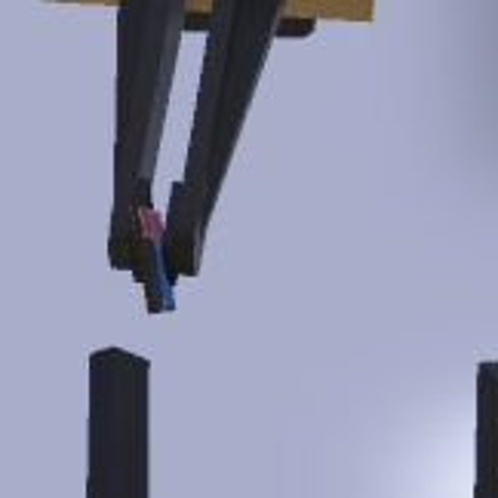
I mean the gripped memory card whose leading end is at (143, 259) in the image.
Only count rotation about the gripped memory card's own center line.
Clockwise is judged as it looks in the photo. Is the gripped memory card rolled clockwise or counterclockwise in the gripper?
Counterclockwise
